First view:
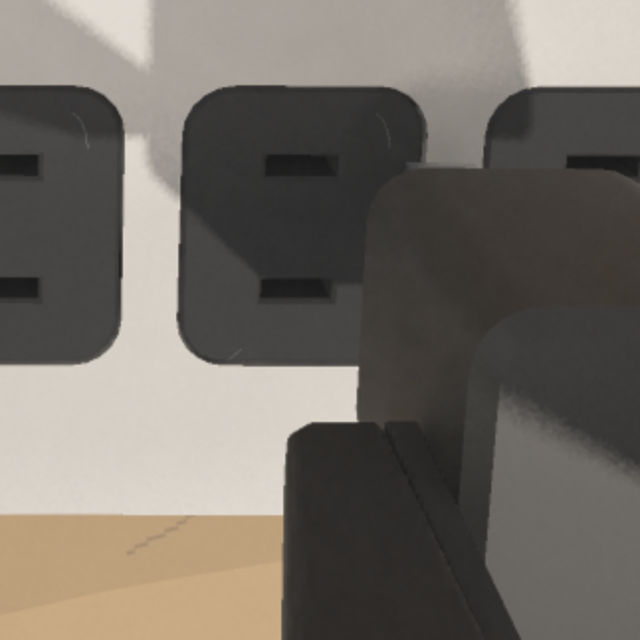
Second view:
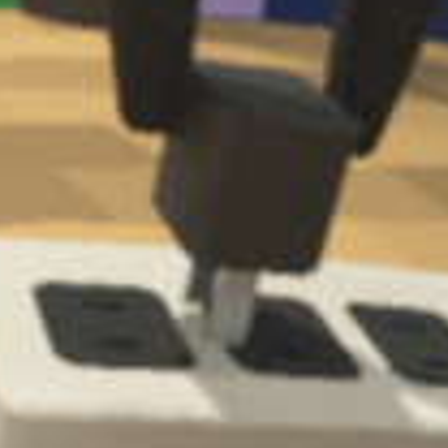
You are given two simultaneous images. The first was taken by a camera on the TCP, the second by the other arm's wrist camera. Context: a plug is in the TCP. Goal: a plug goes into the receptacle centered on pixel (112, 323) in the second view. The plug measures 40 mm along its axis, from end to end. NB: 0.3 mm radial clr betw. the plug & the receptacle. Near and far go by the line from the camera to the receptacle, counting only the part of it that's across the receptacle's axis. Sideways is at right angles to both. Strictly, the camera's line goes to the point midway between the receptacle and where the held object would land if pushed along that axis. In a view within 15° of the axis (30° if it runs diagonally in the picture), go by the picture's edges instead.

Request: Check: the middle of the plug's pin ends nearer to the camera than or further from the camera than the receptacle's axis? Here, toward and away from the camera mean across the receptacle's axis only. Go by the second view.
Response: Further
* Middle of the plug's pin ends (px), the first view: (433, 232)
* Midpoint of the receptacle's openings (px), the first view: (598, 230)
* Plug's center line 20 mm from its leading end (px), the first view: (518, 340)
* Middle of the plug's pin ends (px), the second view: (210, 323)
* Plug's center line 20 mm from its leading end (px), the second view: (238, 210)
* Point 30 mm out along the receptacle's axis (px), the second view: (143, 145)
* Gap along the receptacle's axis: 1 mm
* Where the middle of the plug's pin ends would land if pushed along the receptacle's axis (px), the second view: (208, 329)
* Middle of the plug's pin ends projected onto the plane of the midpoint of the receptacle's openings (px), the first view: (429, 227)
